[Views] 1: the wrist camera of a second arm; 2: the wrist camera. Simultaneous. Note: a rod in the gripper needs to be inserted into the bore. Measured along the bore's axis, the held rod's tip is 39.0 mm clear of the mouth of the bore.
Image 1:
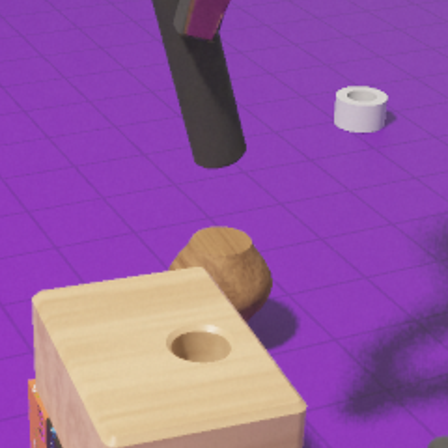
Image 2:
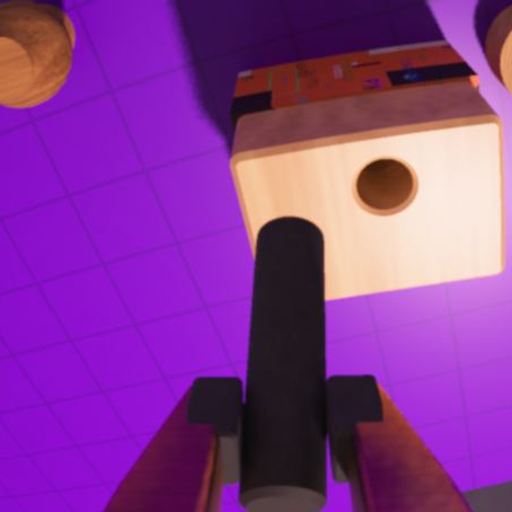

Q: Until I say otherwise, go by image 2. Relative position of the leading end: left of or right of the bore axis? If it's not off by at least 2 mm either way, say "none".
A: left
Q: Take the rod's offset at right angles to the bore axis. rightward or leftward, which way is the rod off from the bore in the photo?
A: leftward
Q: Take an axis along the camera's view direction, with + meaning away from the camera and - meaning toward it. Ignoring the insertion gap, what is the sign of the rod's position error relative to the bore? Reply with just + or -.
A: -
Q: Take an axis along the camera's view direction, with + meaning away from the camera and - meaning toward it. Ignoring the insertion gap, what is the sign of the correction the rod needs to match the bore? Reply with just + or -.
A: +
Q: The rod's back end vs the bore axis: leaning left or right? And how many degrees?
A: left, 4°
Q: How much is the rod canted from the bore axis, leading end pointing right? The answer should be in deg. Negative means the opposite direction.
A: 4
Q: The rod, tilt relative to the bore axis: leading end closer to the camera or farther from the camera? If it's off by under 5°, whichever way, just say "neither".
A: closer
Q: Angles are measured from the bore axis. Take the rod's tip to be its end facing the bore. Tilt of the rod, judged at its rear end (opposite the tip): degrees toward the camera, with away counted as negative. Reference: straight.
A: -15°
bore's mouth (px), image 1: (201, 343)
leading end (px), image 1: (221, 158)
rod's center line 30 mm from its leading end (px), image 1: (193, 47)
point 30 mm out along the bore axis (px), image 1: (205, 237)
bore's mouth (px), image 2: (385, 186)
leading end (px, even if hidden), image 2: (290, 236)
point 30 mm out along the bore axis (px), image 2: (402, 247)
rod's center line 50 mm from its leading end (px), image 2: (283, 466)
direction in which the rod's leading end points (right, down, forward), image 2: [0.02, -0.80, 0.60]
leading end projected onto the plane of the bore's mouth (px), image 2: (289, 157)
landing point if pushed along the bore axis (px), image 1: (215, 291)
